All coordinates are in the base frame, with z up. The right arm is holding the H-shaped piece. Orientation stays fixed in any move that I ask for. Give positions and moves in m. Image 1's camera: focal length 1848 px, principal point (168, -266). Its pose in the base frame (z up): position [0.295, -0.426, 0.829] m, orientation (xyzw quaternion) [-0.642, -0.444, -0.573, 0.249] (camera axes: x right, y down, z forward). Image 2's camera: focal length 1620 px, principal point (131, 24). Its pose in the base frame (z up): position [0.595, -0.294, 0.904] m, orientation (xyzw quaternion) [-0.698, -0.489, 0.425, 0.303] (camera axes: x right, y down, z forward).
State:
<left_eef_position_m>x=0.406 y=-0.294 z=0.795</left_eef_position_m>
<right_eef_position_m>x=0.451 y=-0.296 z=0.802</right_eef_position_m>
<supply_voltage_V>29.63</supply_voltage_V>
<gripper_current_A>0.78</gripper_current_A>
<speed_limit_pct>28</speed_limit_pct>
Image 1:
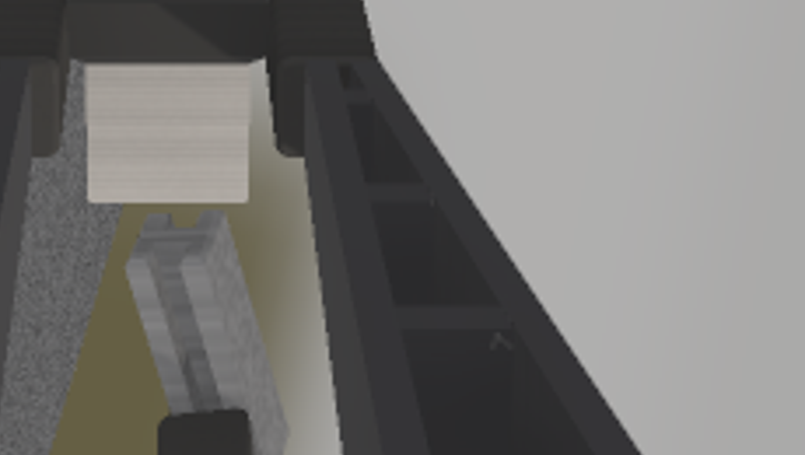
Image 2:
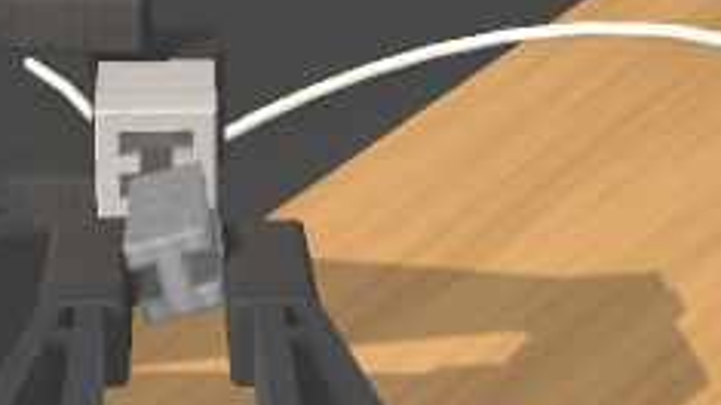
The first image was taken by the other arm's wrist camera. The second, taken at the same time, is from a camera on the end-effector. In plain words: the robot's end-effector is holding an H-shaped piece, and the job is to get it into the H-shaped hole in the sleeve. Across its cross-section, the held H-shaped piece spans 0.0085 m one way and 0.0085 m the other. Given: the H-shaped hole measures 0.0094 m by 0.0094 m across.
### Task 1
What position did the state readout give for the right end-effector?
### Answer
x=0.451 y=-0.296 z=0.802

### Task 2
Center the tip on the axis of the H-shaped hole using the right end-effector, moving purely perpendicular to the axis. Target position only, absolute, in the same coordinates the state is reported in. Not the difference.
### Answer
x=0.451 y=-0.298 z=0.802

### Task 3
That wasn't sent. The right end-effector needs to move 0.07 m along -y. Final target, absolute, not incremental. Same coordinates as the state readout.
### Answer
x=0.451 y=-0.366 z=0.802
